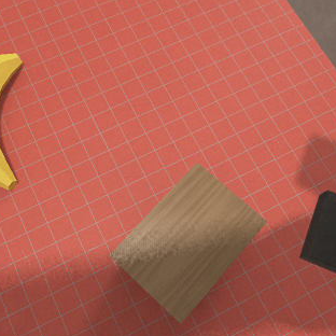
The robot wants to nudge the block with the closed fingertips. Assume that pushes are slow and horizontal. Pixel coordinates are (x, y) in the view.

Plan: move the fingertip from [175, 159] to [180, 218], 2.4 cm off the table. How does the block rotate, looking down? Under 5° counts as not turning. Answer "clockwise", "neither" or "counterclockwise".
clockwise
